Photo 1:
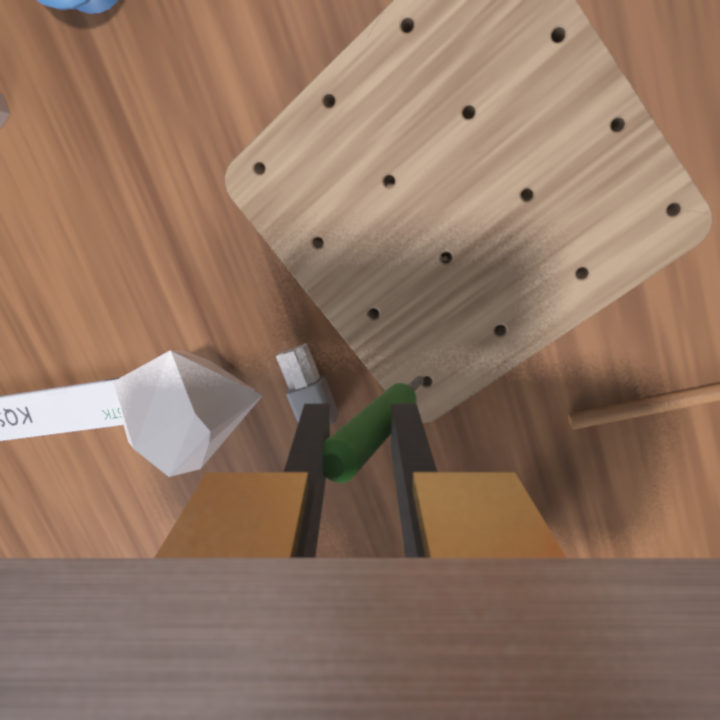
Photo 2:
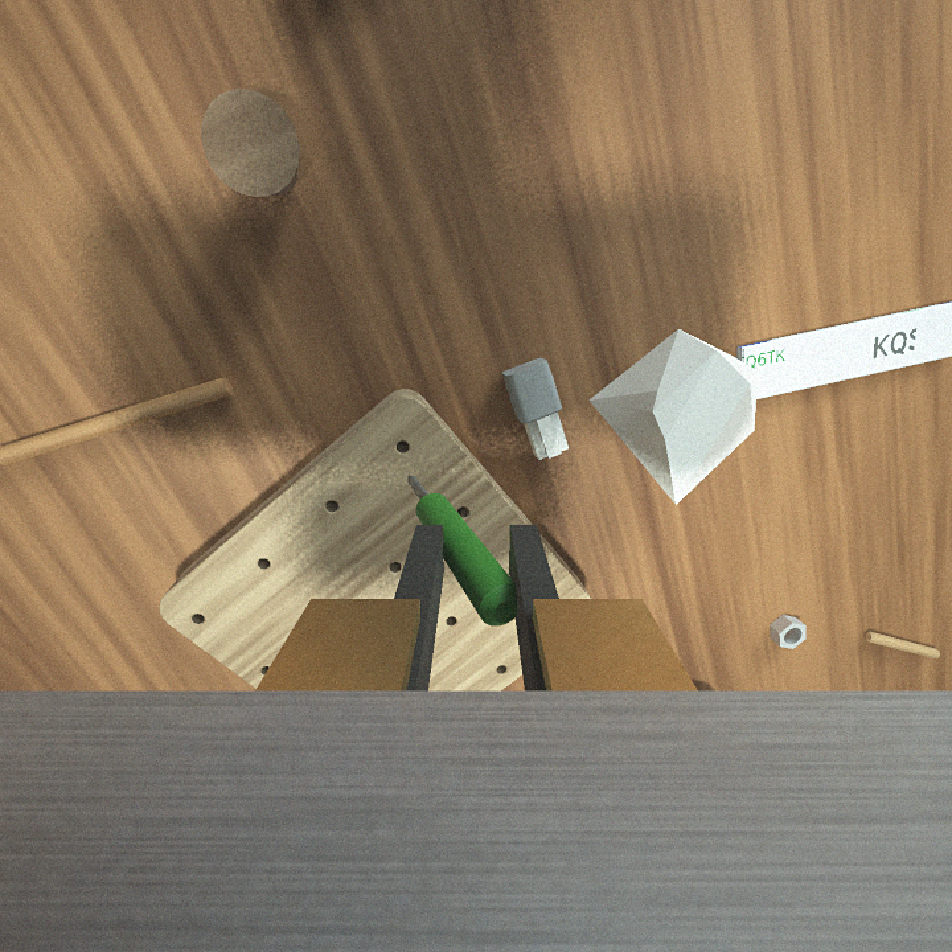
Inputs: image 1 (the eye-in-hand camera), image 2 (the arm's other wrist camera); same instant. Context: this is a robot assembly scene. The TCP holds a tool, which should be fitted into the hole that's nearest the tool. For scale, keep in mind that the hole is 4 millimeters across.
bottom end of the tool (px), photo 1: (422, 377)
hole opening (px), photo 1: (427, 381)
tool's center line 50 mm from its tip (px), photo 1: (371, 427)
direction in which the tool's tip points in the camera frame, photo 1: [0.36, -0.20, 0.91]
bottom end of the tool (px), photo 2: (408, 475)
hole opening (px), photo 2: (402, 447)
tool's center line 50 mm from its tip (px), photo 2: (465, 554)
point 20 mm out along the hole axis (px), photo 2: (402, 465)
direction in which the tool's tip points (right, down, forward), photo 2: [-0.36, -0.35, 0.87]
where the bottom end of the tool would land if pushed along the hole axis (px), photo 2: (408, 463)
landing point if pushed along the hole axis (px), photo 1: (423, 366)
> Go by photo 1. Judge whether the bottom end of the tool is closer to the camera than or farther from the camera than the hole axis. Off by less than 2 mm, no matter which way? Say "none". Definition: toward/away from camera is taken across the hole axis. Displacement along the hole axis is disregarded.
closer
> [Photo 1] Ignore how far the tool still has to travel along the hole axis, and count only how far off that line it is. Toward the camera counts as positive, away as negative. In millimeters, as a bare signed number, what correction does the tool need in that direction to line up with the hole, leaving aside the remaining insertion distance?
-5.6
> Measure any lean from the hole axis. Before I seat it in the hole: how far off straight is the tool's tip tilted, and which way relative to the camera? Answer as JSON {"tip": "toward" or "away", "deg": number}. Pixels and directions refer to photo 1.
{"tip": "away", "deg": 3.2}
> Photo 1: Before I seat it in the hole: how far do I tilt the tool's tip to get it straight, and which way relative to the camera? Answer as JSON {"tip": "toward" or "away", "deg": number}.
{"tip": "toward", "deg": 3.2}
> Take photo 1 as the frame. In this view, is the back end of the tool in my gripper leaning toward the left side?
Yes
